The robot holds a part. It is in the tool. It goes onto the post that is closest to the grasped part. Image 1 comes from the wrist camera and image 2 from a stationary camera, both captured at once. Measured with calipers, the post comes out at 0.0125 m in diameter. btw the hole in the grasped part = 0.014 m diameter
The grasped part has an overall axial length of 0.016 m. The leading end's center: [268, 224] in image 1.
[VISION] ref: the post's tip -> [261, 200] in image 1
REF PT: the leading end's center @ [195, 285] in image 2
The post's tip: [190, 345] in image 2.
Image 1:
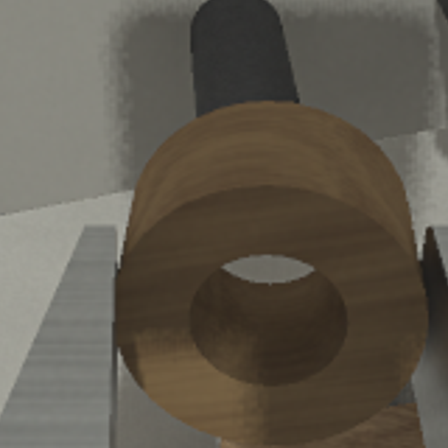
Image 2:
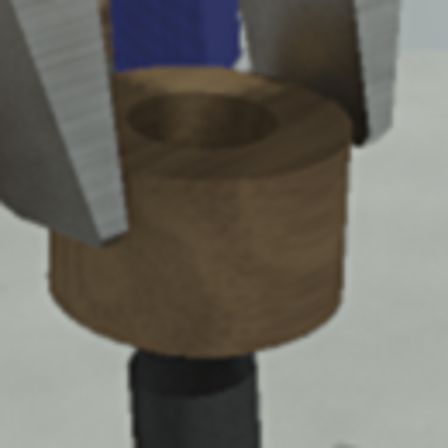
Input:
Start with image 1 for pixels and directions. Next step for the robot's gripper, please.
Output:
Tilt the part's back end 5° to the right and 3° further from the camera, pivoting on its leading end. Move the part 1.5 mm further from the camera. Then push it straight on.
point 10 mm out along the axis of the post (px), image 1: [269, 255]
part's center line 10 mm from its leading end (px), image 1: [268, 281]
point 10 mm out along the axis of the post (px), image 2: [184, 248]
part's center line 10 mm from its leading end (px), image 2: [199, 184]
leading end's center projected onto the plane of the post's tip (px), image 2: [199, 352]
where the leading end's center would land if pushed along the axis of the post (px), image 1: [263, 188]
